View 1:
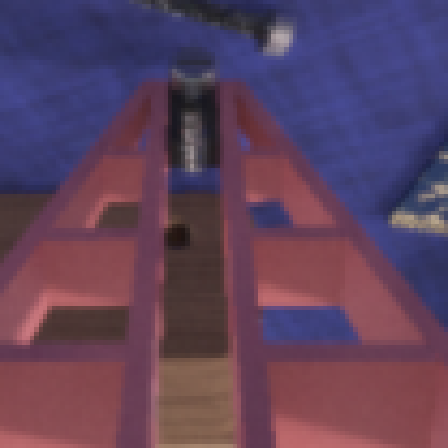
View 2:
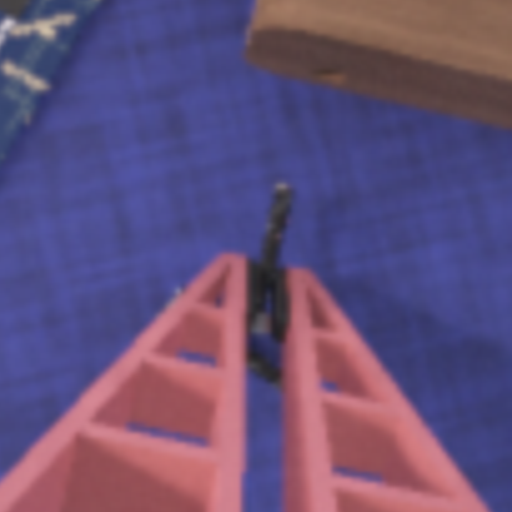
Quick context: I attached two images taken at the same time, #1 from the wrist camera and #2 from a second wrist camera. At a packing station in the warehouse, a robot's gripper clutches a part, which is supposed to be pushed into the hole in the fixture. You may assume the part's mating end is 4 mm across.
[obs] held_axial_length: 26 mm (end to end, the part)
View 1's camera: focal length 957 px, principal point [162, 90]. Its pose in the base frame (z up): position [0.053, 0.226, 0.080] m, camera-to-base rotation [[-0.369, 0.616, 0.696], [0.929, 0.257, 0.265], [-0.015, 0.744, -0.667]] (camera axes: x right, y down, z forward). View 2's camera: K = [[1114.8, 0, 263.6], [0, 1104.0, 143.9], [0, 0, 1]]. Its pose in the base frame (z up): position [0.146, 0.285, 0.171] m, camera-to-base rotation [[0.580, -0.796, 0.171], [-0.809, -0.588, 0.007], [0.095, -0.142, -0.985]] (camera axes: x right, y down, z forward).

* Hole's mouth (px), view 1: [176, 233]
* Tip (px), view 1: [192, 164]
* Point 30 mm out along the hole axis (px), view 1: [173, 134]
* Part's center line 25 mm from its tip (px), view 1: [193, 66]
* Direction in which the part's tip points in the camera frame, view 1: [0.02, 0.67, 0.74]
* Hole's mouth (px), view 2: [327, 75]
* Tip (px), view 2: [285, 186]
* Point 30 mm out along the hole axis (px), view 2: [292, 237]
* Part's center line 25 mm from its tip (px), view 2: [253, 325]
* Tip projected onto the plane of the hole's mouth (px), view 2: [310, 71]
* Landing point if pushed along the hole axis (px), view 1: [193, 233]

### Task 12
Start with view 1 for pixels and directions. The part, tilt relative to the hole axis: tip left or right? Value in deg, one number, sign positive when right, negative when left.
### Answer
-1

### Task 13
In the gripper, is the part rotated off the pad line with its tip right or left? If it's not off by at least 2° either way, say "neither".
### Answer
neither
